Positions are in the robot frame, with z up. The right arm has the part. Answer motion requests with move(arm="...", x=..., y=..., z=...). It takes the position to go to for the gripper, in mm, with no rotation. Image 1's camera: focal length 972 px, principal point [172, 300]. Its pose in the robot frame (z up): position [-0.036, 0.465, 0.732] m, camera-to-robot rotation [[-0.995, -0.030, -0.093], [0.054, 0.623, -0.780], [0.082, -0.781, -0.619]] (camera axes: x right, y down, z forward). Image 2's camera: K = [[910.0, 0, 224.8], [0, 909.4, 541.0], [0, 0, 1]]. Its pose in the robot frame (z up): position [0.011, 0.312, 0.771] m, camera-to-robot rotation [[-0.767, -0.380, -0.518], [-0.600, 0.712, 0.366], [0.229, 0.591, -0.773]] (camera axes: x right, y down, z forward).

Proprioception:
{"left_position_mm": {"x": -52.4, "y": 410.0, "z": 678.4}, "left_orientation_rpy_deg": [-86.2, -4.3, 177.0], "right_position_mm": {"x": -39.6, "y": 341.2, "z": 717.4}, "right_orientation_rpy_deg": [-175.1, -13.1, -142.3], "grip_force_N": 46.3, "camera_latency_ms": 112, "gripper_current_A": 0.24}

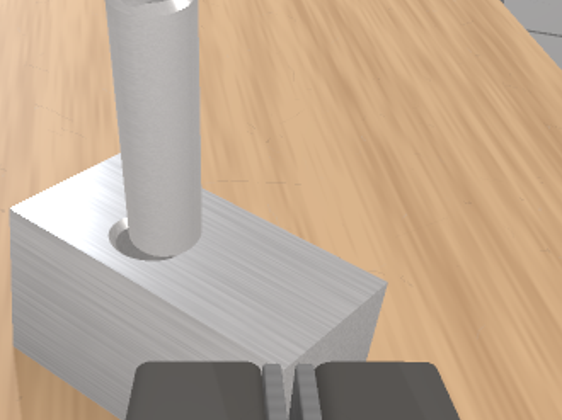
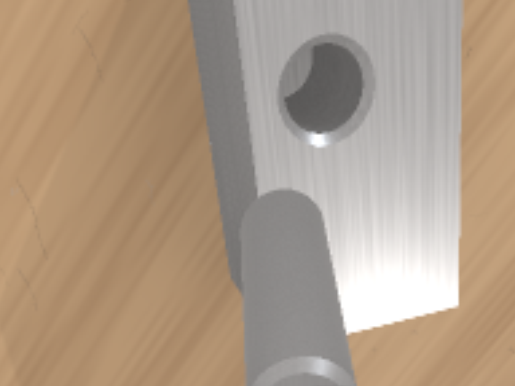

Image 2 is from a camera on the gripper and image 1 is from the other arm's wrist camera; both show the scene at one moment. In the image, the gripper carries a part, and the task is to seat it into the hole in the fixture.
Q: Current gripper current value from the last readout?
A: 0.24 A
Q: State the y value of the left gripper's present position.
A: 410.0
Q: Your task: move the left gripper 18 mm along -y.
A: move(arm="left", x=-52.4, y=392.0, z=678.4)
